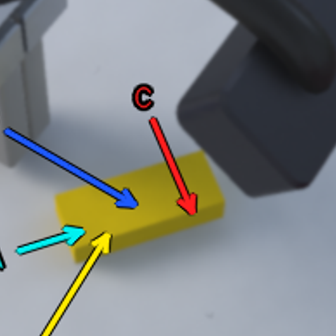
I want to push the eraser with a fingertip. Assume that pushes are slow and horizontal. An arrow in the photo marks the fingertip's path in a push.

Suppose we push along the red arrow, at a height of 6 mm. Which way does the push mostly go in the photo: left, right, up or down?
down

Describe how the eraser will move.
It slides, and turns clockwise by about 55° (seen from above).
